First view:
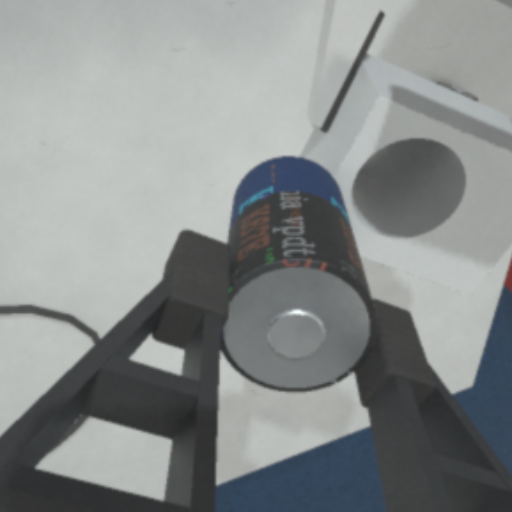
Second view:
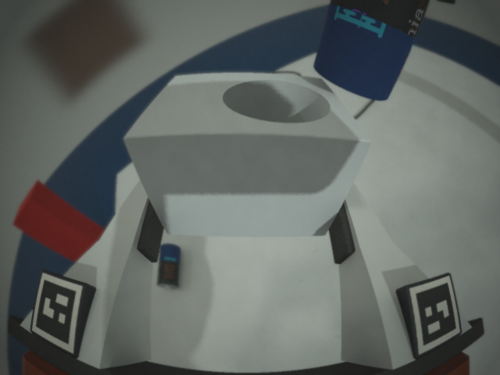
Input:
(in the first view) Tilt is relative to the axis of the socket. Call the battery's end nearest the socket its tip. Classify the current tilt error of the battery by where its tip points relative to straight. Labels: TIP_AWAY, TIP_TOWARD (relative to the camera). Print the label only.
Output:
TIP_AWAY

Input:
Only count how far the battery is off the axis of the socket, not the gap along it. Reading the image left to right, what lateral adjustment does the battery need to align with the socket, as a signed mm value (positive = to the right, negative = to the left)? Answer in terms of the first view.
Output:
+28 mm
